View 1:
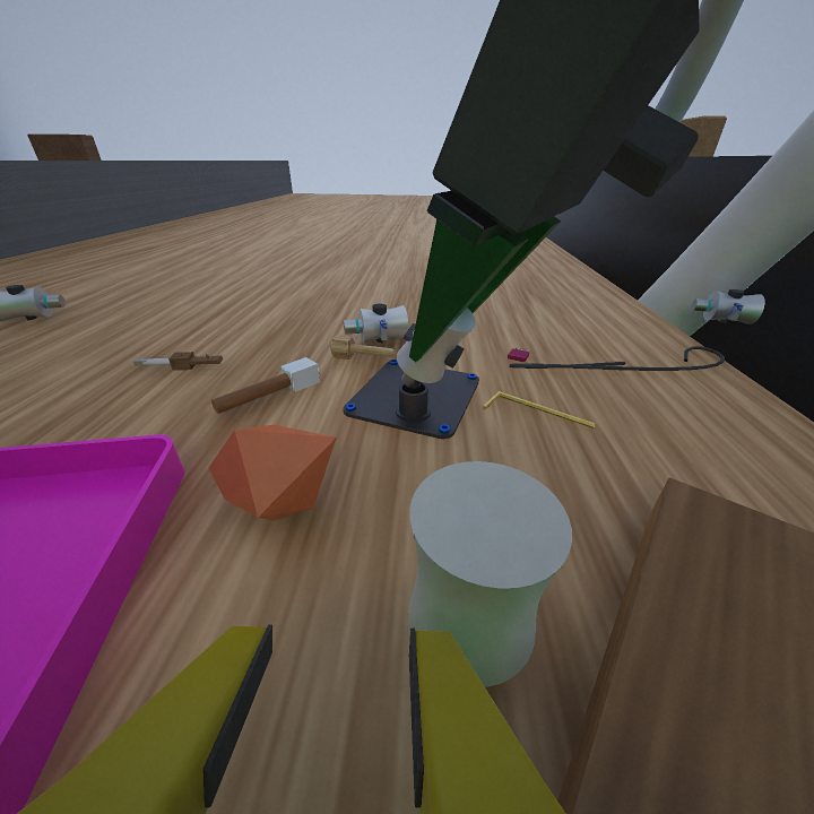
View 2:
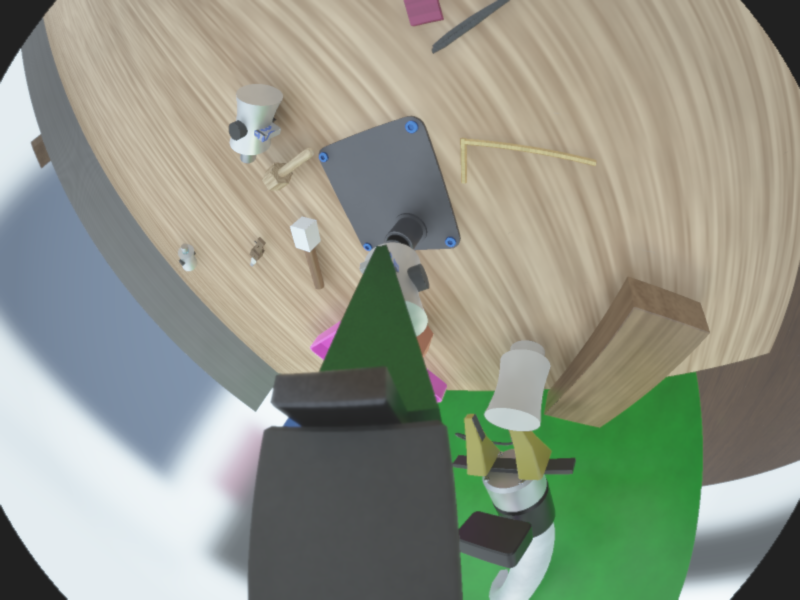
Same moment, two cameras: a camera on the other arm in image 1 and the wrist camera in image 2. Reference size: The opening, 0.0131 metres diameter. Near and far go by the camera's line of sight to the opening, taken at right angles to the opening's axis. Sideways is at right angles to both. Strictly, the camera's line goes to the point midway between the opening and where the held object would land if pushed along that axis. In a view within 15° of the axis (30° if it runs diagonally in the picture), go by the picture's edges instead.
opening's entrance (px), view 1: [413, 387]
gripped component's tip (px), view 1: [410, 381]
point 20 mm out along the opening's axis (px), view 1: [414, 355]
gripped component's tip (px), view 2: [392, 248]
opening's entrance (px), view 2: [398, 245]
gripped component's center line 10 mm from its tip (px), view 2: [392, 260]
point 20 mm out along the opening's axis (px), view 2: [381, 268]
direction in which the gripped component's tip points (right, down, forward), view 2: [-0.02, -0.71, 0.70]
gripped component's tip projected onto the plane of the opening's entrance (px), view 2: [394, 244]
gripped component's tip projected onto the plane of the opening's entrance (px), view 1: [410, 386]

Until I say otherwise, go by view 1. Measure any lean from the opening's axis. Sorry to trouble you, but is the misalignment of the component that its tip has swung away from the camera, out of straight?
Yes

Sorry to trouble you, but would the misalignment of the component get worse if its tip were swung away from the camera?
Yes

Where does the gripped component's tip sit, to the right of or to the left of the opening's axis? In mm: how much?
2 mm left

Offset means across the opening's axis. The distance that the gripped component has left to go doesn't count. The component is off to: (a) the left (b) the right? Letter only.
a

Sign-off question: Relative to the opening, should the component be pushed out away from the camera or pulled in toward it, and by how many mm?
In toward the camera, 1 mm

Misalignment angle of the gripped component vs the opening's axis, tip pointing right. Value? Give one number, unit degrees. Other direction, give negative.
-21

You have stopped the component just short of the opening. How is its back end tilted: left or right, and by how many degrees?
Right, 21°

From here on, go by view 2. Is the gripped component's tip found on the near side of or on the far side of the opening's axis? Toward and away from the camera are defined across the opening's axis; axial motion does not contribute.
far side
